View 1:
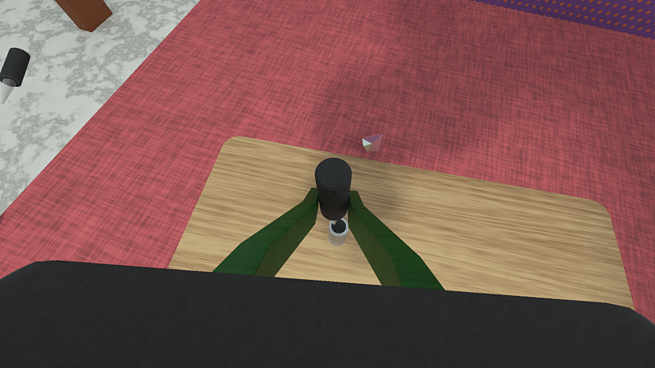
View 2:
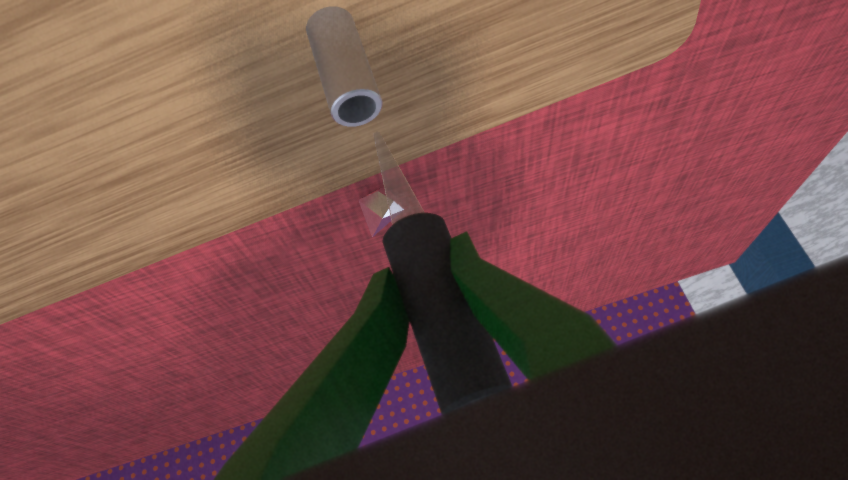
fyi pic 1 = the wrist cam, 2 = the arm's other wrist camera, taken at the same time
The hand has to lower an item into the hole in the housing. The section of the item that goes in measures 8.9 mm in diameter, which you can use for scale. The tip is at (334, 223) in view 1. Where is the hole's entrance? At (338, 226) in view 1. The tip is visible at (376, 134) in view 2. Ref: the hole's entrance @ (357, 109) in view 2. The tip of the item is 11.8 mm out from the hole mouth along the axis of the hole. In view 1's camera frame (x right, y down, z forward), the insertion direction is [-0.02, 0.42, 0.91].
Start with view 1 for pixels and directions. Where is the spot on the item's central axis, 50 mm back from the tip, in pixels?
(333, 194)
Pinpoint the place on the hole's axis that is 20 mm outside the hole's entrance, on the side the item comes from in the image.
(340, 217)
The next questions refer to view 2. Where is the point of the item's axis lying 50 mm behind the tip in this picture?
(440, 304)
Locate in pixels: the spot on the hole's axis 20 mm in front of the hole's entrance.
(376, 168)
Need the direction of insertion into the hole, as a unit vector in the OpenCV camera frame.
[-0.29, -0.84, 0.45]
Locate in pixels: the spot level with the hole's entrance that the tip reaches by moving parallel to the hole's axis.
(365, 100)
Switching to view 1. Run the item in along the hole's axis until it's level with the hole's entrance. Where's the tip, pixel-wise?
(333, 228)
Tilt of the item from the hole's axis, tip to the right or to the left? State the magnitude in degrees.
right, 2°
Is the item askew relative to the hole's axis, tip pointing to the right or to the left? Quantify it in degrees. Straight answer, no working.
right, 2°
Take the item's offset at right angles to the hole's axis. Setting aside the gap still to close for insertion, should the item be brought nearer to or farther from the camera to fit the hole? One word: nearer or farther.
farther
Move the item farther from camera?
Yes
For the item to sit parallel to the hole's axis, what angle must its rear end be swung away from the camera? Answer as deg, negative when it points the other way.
+1
